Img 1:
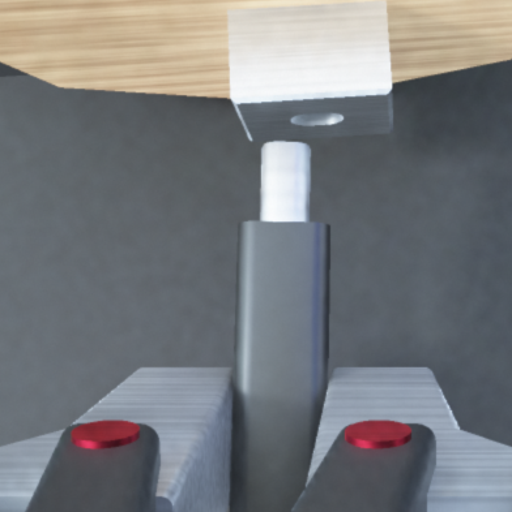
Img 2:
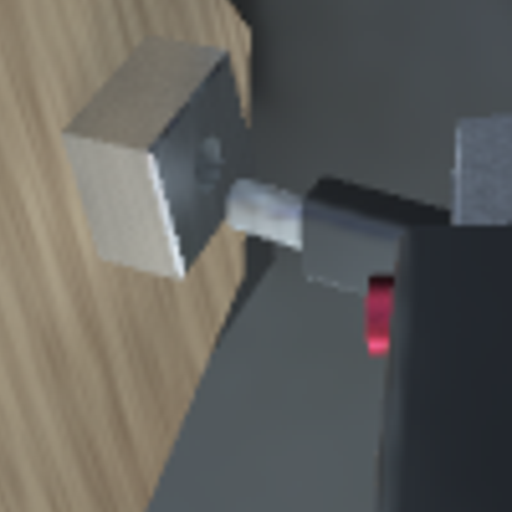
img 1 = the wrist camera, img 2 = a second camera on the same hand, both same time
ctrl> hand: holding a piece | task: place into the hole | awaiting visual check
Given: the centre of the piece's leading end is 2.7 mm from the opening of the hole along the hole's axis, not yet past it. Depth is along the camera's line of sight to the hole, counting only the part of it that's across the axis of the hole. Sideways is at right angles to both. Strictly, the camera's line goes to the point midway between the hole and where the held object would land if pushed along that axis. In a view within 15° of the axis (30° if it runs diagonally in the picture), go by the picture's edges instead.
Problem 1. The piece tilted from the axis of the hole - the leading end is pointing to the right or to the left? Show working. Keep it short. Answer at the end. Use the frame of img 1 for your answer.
Leading end at (286, 146)
30 mm back along its center line: (278, 478)
If it were straight, that would be at (302, 478)
The difference has a component of 23.3 px to the left
At about 11.61 px/mm, that's 23.3 / 11.61 = 2.0 mm
Its tail end leans asin(2.0 / 30) = 4° that way, so its leading end points to the right
=> Right
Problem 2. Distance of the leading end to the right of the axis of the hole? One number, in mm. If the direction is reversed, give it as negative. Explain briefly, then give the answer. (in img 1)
Leading end at (286, 146), hole at (317, 119)
Gap along the axis ≈ 2.7 mm
Pushed straight in, it lands at (285, 118)
Its miss has a component of 31.9 px to the left
Scale that way ≈ 10.84 px/mm
Offset = 31.9 / 10.84 = 2.9 mm
=> -2.9
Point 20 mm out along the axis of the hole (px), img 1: (328, 332)
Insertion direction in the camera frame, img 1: [-0.07, -0.98, 0.21]
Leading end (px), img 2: (236, 202)
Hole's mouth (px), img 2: (208, 164)
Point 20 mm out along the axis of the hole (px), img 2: (420, 213)
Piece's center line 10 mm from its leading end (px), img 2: (341, 233)
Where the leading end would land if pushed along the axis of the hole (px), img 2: (209, 196)
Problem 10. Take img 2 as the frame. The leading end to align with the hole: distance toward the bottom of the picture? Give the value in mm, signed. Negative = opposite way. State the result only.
-2.5
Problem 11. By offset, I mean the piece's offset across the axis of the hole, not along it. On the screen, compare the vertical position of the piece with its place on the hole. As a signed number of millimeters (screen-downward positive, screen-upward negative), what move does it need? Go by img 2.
-2.5 mm
